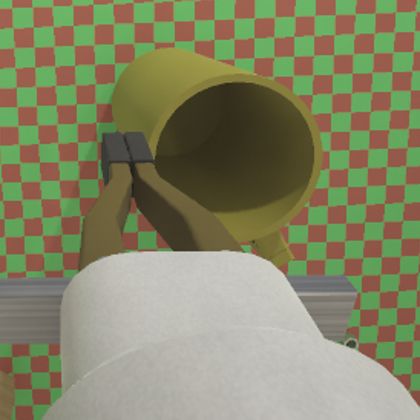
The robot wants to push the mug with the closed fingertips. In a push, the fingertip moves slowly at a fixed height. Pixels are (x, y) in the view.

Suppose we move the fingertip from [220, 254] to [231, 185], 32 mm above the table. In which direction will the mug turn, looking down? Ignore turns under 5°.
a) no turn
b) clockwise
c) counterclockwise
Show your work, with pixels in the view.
In the view, it goes mostly up.
The center of mass is at [195, 132]. Projected to the push's height, it's at [188, 126].
The push's line passes right of the center of mass.
Pushing up, right of the center of mass, turns it counterclockwise.
Answer: c
